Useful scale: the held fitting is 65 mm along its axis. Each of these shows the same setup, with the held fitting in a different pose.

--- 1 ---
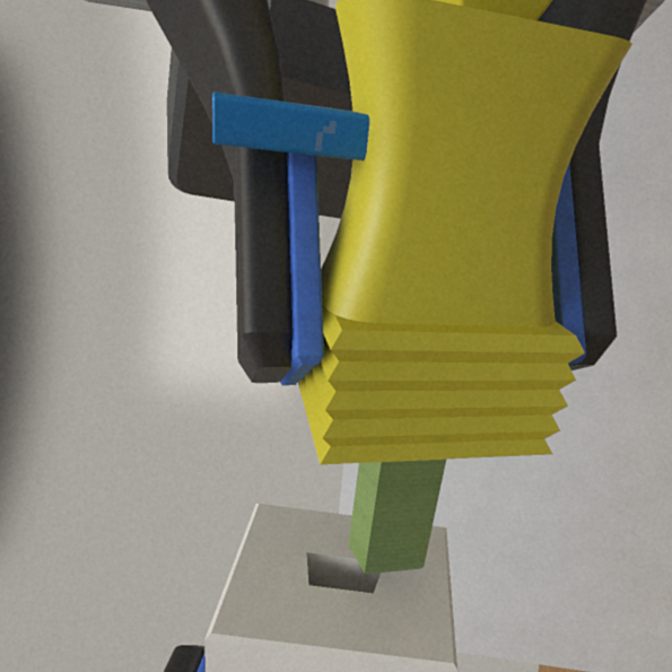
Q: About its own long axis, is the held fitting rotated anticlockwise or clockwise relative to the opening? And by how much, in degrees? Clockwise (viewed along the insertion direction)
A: 17° anticlockwise
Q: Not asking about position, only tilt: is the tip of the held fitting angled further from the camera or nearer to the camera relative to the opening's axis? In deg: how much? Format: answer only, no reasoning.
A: 1° nearer
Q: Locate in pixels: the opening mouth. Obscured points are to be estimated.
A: (343, 572)
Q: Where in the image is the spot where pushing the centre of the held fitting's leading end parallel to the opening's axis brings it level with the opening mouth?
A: (385, 577)
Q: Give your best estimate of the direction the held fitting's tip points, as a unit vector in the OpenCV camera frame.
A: [-0.13, 0.89, 0.44]

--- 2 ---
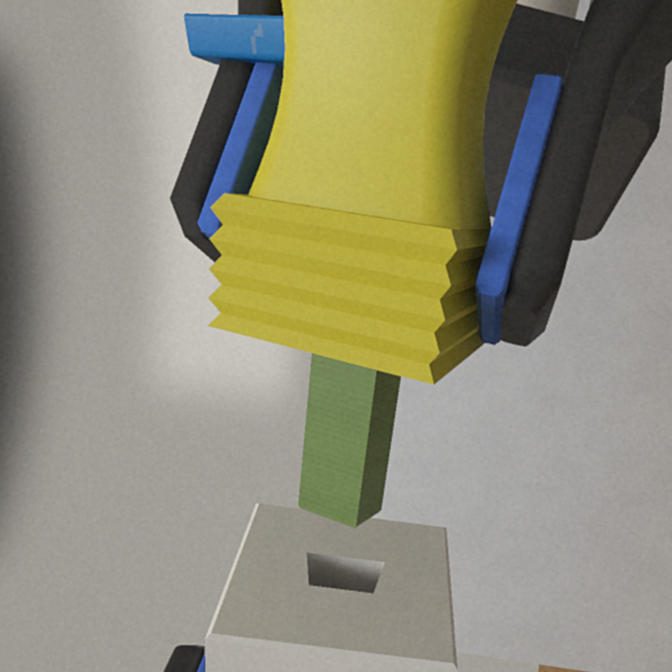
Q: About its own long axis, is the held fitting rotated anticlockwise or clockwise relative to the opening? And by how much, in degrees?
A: 22° clockwise
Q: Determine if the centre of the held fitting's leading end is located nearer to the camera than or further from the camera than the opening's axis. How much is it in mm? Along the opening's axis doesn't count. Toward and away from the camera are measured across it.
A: 0.4 mm nearer
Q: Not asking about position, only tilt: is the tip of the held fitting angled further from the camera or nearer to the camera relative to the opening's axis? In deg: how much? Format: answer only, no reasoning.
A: 8° nearer
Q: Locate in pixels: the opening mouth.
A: (343, 572)
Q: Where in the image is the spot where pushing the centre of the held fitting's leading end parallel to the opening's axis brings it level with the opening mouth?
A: (328, 574)
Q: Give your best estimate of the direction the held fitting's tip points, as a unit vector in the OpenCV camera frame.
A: [-0.13, 0.93, 0.33]

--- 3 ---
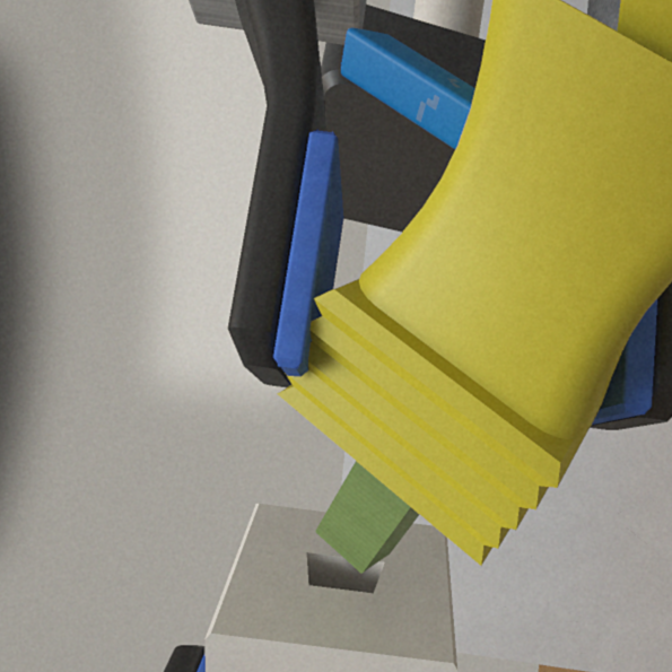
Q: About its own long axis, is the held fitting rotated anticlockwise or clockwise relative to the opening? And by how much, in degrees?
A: 28° clockwise
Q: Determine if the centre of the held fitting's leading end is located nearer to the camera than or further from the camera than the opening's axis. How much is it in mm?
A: 0.1 mm further
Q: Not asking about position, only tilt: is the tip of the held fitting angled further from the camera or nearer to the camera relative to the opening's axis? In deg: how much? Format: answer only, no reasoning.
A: 12° further
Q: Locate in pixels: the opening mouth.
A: (343, 572)
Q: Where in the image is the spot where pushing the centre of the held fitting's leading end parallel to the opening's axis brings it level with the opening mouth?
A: (344, 572)
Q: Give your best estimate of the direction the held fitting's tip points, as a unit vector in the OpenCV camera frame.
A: [-0.39, 0.70, 0.60]

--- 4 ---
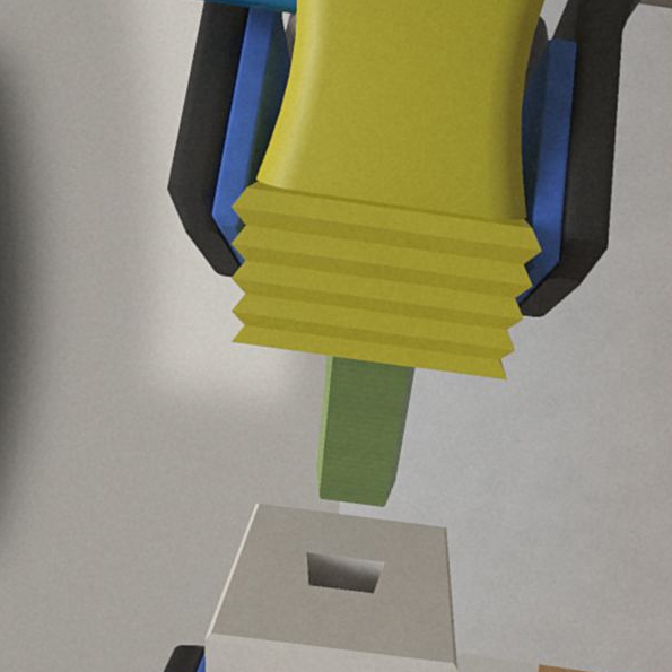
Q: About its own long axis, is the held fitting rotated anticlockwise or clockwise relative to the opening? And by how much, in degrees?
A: 0°
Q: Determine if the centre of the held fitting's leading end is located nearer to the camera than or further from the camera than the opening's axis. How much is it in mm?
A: 0.1 mm further
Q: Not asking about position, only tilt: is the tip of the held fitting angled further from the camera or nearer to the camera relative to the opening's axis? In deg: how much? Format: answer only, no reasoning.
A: 0°
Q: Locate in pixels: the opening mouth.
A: (343, 572)
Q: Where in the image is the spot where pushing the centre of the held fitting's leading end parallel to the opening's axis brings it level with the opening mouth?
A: (343, 572)
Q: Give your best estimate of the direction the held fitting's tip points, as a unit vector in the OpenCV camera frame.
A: [-0.13, 0.88, 0.47]
